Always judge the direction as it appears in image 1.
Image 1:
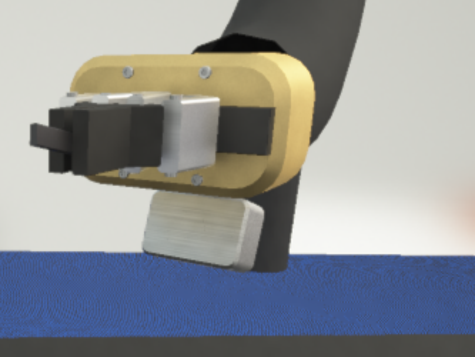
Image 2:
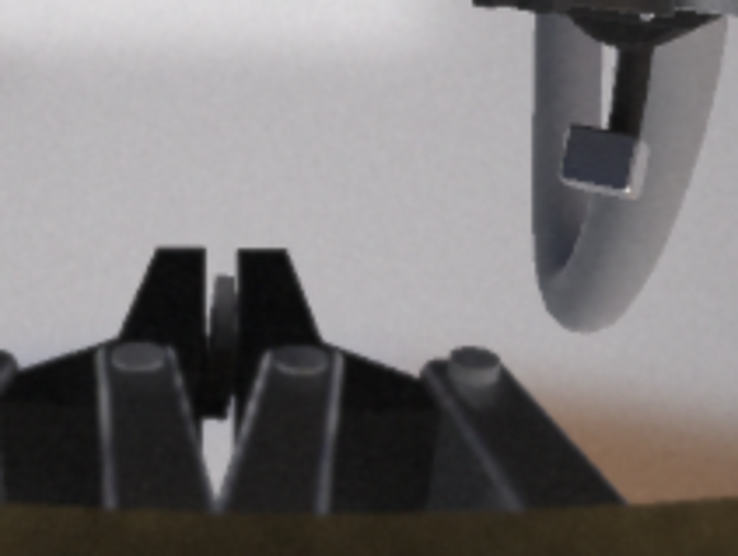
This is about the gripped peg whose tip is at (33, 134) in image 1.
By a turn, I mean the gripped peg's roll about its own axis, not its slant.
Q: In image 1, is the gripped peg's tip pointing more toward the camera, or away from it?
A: Toward
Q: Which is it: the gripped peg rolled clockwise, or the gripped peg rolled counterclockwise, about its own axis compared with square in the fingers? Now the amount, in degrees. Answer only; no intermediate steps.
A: 7° counterclockwise
